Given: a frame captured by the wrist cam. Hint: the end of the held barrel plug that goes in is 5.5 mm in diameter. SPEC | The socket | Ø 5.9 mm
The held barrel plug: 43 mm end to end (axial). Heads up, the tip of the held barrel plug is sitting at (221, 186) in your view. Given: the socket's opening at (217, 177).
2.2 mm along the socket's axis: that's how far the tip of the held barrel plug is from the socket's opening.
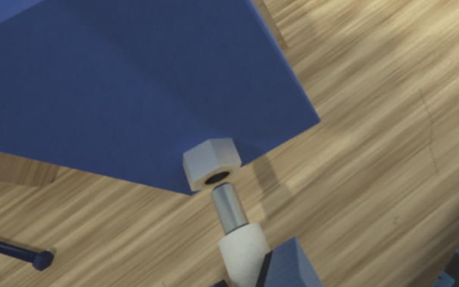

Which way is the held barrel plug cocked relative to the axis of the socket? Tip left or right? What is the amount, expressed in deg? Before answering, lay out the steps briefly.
Tip at (221, 186)
10 mm back along its center line: (237, 228)
If it were straight, that would be at (237, 228)
The difference has a component of 0.0 px left
At about 5.01 px/mm, that's 0.0 / 5.01 = 0.0 mm
Its back end leans asin(0.0 / 10) = 0° that way
Answer: 0 deg
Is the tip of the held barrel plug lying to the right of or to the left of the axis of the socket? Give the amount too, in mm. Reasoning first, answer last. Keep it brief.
Tip at (221, 186), socket at (217, 177)
Gap along the axis ≈ 2.2 mm
Pushed straight in, it lands at (217, 177)
Its miss has a component of 0.7 px right
Scale that way ≈ 4.67 px/mm
Offset = 0.7 / 4.67 = 0.1 mm
Answer: right, 0.1 mm
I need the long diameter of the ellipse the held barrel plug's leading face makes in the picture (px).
18 px
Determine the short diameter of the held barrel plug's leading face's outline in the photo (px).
5 px
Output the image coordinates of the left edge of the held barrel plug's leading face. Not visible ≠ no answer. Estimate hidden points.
(212, 190)
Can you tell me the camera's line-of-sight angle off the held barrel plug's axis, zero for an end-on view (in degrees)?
72 deg
